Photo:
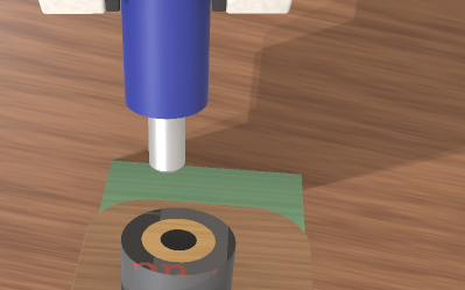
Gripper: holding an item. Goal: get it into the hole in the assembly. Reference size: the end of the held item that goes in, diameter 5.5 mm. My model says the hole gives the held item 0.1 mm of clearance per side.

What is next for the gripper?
Tilt the item's tail end 2.2° right, pivoting on its tip. Shift the item 2.3 mm right and 4.5 mm to the near side. Then slide it straight in.
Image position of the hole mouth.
[178, 239]
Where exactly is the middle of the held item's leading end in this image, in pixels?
[167, 166]
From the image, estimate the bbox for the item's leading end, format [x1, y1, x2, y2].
[154, 160, 179, 173]
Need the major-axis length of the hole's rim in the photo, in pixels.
36
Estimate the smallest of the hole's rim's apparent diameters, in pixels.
21
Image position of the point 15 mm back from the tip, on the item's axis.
[166, 73]
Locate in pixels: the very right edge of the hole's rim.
[196, 240]
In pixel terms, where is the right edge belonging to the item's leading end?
[179, 166]
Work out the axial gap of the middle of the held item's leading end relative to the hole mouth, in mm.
10.4
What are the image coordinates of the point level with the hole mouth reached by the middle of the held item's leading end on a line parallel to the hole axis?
[165, 222]
